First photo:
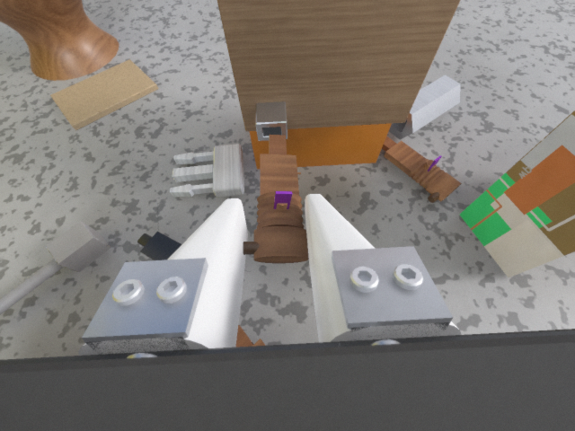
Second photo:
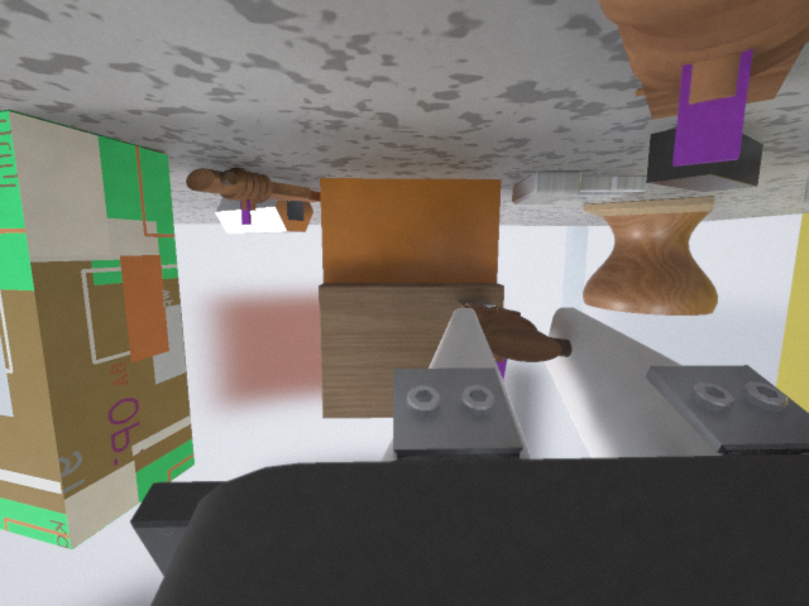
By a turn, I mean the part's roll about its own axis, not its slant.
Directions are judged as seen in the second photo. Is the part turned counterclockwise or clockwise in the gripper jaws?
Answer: Clockwise

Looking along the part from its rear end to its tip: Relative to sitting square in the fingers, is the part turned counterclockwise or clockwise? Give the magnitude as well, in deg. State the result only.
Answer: 8 degrees clockwise

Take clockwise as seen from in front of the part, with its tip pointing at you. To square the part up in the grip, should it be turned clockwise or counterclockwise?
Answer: Clockwise

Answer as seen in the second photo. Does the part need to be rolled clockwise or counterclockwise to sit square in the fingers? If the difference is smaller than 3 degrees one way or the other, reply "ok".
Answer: Counterclockwise
